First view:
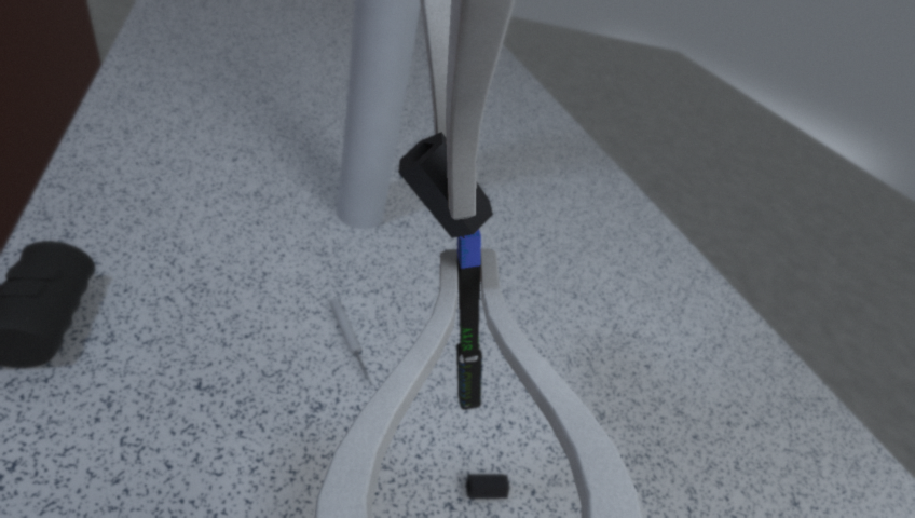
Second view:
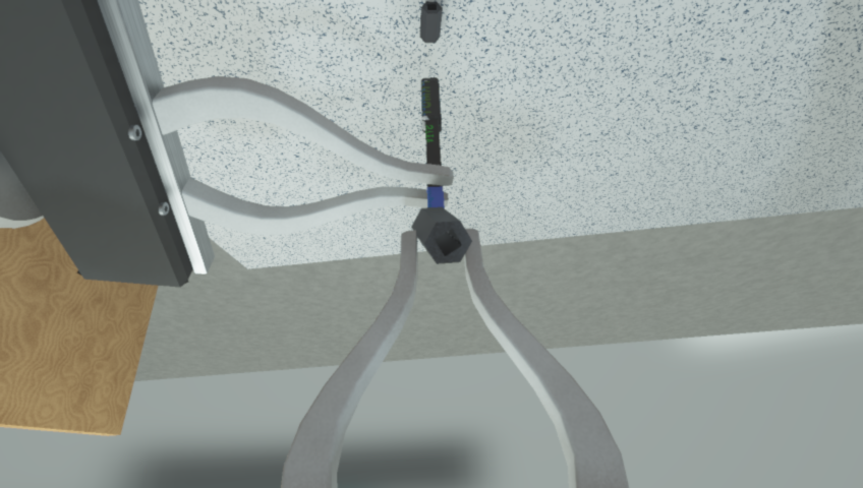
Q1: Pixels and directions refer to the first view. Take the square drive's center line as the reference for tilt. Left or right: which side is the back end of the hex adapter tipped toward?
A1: Left
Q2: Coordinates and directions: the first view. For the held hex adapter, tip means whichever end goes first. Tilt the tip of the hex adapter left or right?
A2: Left
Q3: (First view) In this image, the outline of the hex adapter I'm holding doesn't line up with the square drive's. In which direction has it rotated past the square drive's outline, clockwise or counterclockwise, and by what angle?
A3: Counterclockwise, 25°.
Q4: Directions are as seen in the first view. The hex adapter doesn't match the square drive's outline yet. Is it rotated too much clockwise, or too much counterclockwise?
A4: It's rotated too much counterclockwise.
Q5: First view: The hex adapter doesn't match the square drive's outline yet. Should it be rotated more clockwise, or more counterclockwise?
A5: It should be rotated more clockwise.
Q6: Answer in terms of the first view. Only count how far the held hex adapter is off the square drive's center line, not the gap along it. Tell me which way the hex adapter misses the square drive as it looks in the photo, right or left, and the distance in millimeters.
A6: Right, 1 millimeter
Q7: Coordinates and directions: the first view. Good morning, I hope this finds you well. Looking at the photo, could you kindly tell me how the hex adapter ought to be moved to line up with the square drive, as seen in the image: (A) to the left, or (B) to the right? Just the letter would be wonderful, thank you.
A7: A
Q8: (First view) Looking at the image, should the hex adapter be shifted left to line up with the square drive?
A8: Yes
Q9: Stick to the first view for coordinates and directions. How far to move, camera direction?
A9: 2 mm away from the camera.
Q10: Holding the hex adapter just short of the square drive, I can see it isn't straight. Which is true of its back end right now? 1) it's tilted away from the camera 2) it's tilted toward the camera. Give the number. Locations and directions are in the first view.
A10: 1
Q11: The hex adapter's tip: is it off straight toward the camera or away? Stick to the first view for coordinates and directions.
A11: Toward, by 6°.
